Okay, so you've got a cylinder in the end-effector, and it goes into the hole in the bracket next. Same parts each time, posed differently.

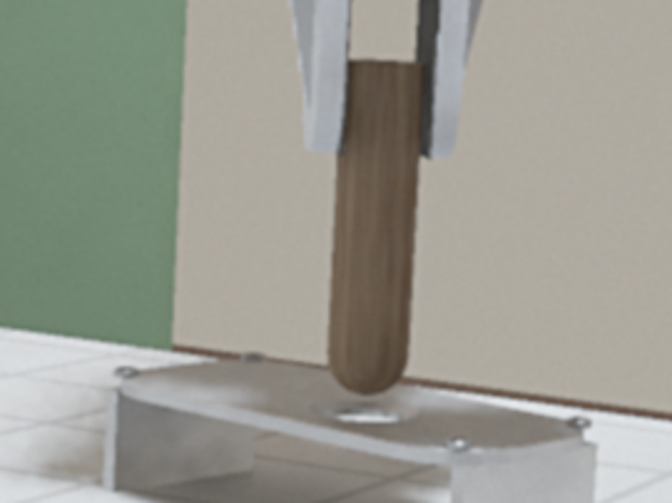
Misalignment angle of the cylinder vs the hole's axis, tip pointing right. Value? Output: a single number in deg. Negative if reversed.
0

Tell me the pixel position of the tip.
(365, 394)

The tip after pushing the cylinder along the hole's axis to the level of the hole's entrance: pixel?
(365, 410)

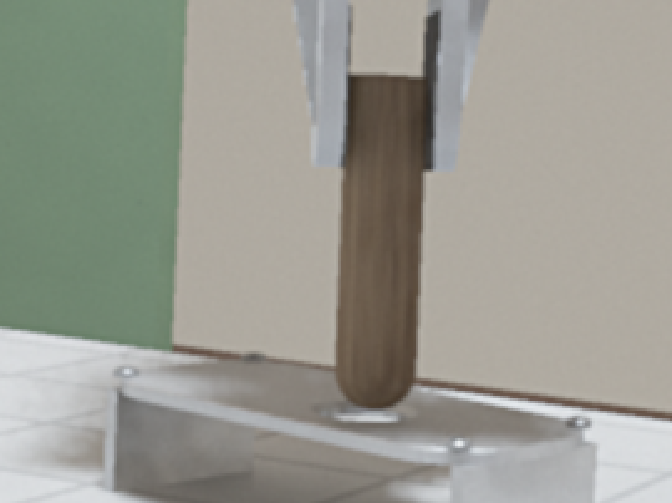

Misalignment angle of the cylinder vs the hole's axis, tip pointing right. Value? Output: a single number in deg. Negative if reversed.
1

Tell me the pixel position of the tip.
(374, 410)

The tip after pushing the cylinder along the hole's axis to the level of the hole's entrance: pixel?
(374, 411)

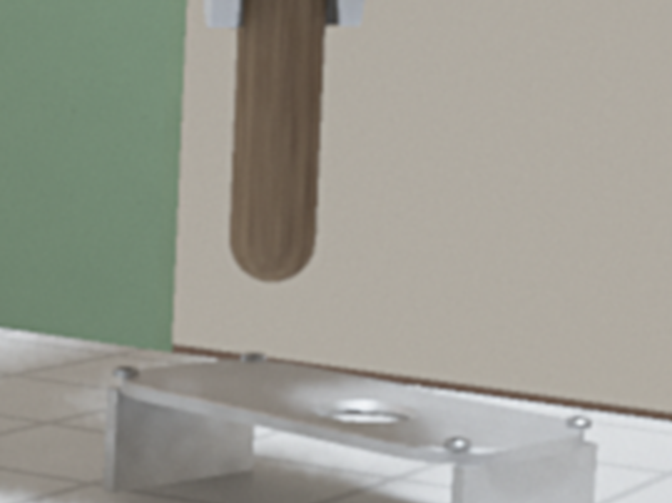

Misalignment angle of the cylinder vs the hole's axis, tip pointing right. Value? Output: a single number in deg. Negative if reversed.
0

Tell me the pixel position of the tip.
(270, 282)

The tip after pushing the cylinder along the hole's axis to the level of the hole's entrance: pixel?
(263, 424)

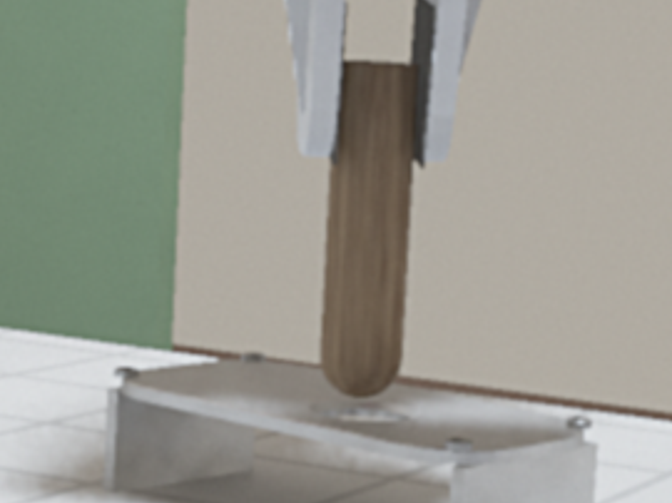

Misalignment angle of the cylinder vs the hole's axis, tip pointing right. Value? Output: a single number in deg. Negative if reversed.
0

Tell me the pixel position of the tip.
(359, 397)

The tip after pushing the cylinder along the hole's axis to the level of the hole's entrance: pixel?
(358, 411)

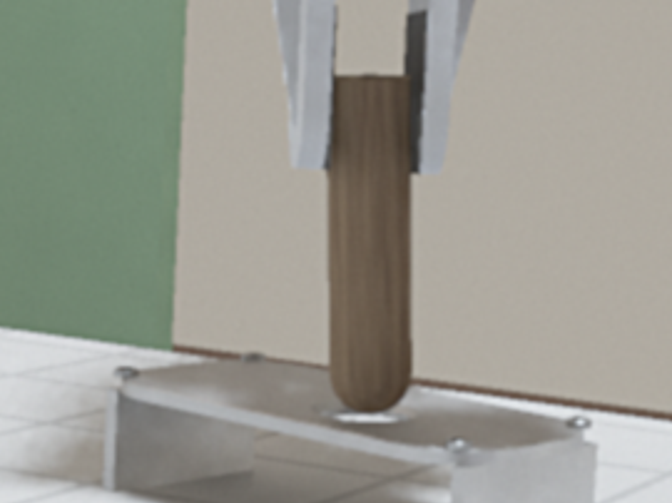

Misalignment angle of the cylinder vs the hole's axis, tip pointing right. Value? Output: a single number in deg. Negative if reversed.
3

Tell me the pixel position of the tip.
(371, 413)

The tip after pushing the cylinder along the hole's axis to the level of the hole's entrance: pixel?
(371, 414)

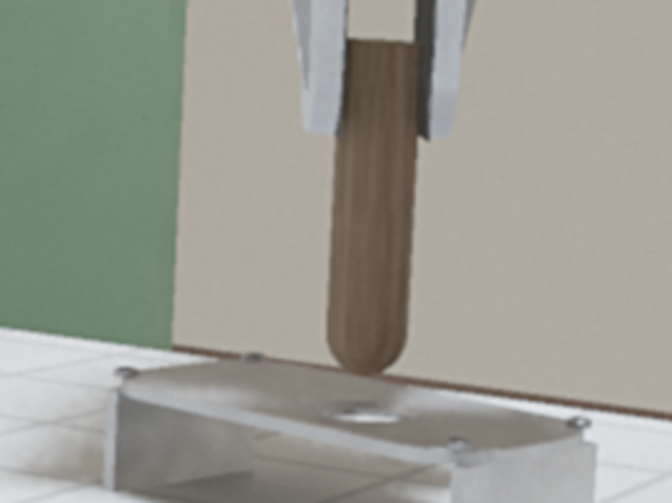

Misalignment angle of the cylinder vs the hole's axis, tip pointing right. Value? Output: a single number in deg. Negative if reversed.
0

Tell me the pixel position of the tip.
(364, 373)

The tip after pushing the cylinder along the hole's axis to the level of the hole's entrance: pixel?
(363, 408)
